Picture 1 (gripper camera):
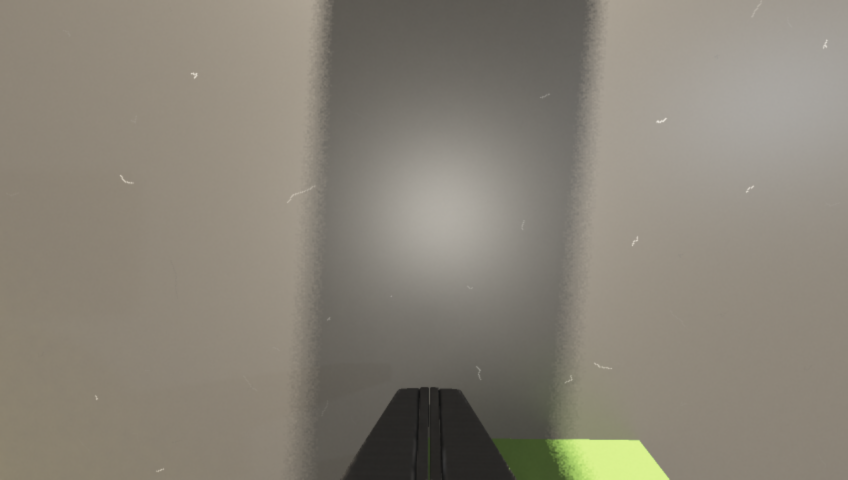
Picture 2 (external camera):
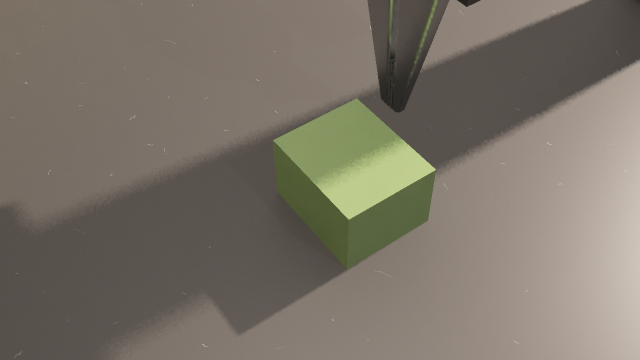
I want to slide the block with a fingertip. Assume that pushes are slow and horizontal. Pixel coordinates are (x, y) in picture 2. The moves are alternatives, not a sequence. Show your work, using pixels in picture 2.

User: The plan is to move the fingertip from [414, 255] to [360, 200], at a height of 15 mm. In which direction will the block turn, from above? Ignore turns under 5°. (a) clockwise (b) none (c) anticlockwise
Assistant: Center of mass: [352, 181]
Looking along the push, its line passes 2 mm left of the center of mass.
That leaves almost no lever to turn it.
Answer: b

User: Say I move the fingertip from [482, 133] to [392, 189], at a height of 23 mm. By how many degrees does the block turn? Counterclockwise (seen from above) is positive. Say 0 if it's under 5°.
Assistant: Center of mass: [352, 181]
Looking along the push, its line passes 19 mm left of the center of mass.
Pushing on the left turns it clockwise.
Answer: -11
